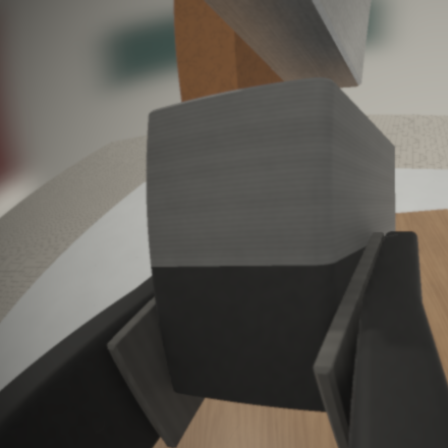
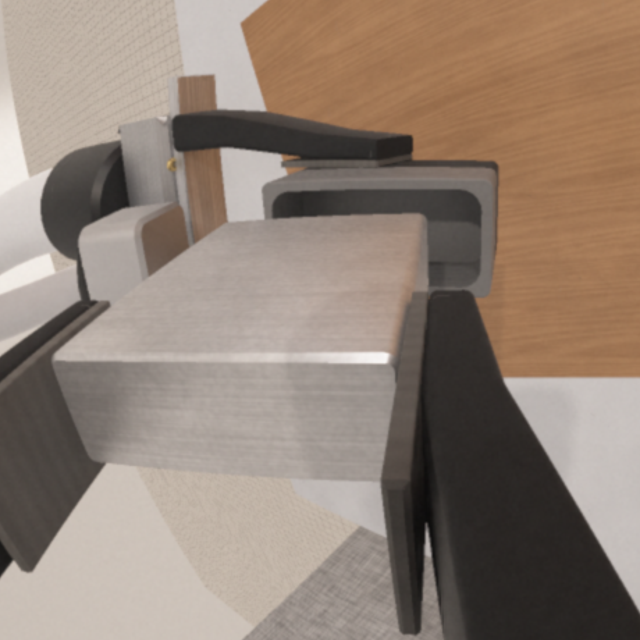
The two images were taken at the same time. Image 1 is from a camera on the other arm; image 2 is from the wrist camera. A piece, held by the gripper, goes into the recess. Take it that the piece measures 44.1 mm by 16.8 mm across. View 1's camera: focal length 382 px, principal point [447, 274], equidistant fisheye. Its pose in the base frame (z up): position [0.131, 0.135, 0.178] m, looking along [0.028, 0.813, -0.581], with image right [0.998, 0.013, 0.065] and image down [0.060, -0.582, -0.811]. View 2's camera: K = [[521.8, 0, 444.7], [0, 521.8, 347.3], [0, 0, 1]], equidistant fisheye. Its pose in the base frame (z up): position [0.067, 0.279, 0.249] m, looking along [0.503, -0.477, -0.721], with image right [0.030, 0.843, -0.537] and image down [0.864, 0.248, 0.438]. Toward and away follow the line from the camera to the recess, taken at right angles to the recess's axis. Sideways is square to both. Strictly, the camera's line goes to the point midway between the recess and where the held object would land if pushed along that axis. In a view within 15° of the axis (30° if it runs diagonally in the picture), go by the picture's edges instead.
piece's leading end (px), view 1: [291, 43]
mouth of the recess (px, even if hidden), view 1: [302, 129]
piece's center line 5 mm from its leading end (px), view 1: [295, 21]
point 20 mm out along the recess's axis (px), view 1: [308, 32]
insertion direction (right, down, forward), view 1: [0.00, 0.98, 0.18]
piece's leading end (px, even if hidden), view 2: [323, 254]
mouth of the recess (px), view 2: [372, 238]
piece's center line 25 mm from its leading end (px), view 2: [290, 300]
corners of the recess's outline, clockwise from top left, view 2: [269, 192], [482, 190], [480, 288], [279, 282]
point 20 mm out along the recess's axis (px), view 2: [346, 263]
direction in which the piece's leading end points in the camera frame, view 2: [0.01, -0.47, 0.88]
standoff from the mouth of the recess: 14.8 mm
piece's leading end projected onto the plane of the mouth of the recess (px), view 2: [344, 236]
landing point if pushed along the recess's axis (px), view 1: [286, 122]
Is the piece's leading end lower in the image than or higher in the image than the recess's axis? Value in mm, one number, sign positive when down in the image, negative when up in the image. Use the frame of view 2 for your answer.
-0.3
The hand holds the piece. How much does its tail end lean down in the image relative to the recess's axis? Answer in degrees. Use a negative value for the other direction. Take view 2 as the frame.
1
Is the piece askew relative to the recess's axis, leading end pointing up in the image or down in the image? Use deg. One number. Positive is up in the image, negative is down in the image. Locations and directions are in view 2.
1
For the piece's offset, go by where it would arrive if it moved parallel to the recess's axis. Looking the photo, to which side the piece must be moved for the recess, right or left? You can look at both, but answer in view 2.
Right
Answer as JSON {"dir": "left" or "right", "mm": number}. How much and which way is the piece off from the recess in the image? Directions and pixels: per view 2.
{"dir": "left", "mm": 6.9}
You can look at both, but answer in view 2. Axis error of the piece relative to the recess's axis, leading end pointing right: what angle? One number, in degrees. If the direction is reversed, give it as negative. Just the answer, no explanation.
-7
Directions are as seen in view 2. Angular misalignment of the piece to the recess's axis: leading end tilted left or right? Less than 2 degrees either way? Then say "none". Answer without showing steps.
left
